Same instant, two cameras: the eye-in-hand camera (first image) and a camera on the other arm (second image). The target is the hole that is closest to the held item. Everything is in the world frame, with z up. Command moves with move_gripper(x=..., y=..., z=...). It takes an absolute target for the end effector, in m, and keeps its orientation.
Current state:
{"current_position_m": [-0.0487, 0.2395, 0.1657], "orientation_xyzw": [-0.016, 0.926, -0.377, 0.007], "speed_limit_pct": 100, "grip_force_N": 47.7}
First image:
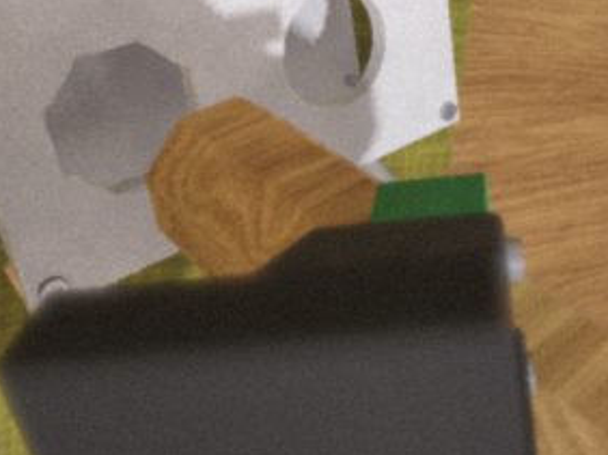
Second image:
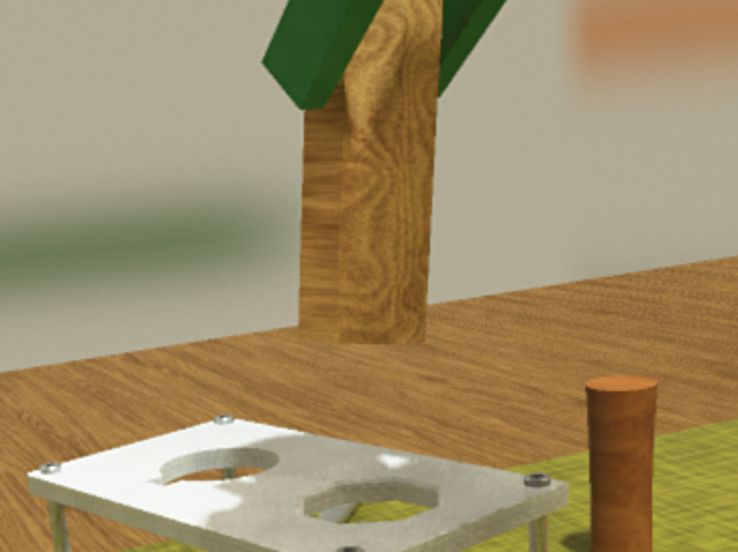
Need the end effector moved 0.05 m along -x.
move_gripper(x=-0.0987, y=0.2395, z=0.1657)

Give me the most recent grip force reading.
47.7 N
